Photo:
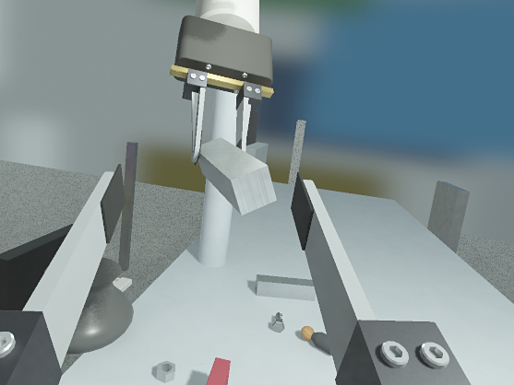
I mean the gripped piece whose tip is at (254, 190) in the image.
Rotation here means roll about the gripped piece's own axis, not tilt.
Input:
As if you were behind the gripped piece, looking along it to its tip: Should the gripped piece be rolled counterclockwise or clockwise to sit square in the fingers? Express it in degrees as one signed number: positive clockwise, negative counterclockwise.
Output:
-30
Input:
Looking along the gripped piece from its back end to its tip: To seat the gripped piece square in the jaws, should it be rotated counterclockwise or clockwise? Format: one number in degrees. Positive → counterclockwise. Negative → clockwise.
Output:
30
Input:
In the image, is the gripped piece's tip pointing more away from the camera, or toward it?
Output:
Toward
